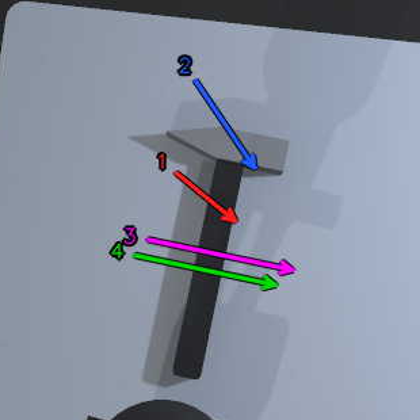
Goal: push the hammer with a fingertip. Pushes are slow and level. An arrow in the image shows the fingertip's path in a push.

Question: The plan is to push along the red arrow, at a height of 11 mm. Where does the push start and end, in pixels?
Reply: From (176, 173) to (234, 220)

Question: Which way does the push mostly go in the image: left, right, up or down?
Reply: right

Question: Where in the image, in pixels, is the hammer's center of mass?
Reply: (234, 160)

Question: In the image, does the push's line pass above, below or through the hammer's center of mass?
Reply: Below it

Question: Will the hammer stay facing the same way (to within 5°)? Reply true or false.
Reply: false
